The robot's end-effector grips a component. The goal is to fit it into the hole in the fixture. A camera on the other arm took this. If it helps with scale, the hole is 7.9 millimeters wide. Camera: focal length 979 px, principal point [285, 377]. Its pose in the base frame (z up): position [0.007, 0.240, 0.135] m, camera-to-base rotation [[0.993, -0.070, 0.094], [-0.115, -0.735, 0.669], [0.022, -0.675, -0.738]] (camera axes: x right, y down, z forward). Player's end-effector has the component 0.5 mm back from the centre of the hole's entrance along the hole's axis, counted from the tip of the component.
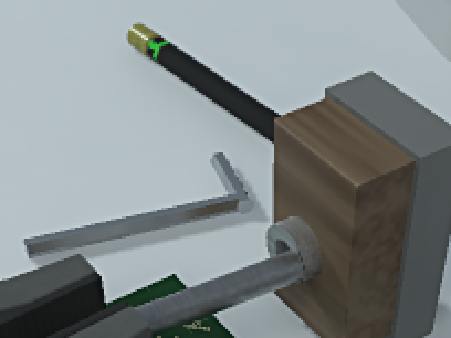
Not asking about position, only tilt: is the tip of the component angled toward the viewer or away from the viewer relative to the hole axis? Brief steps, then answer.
Tip at [296, 265]
30 mm back along its center line: [181, 308]
If it were straight, that would be at [188, 316]
The difference has a component of 3.1 px away from the viewer
At about 1.61 px/mm, that's 3.1 / 1.61 = 1.9 mm
Its back end leans asin(1.9 / 30) = 4° that way, so its tip points toward the viewer
=> Toward
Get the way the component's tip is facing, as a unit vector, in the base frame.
[0.91, 0.41, 0.00]
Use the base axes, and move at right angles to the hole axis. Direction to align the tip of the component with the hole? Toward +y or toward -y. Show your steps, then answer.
Move toward the bottom of the picture ≈ -3.4 mm, along [0.37, -0.64, -0.68]
Move away from the viewer ≈ 4.4 mm, along [-0.34, 0.59, -0.74]
y: -3.4 × -0.64 + 4.4 × 0.59 = 4.8 mm
=> +y
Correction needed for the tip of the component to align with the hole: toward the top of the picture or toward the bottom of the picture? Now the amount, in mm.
Up, 3.4 mm
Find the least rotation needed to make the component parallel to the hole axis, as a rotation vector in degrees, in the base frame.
[0, 0, 5]
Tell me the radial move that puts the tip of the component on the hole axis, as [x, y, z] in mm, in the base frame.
[-2.7, 4.7, -1.0]
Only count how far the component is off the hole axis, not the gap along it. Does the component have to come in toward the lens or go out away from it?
out
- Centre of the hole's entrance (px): [284, 254]
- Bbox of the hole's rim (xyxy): [274, 239, 294, 270]
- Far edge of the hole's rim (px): [277, 258]
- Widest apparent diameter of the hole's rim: 33 px
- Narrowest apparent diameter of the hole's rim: 15 px
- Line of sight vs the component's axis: 66°
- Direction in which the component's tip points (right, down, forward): [0.86, -0.36, 0.36]
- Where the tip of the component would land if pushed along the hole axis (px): [298, 264]
